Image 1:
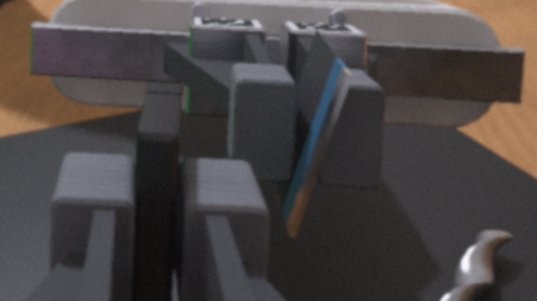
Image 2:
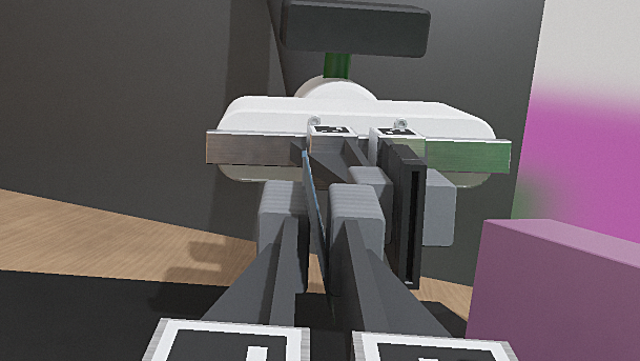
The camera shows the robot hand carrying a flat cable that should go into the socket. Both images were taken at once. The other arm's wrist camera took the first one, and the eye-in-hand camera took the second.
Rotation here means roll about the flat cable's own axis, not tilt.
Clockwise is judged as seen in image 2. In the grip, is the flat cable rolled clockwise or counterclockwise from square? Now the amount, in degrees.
Counterclockwise, 14°
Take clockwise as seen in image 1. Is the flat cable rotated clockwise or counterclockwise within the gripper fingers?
Clockwise
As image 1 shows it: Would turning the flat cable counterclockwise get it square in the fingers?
Yes
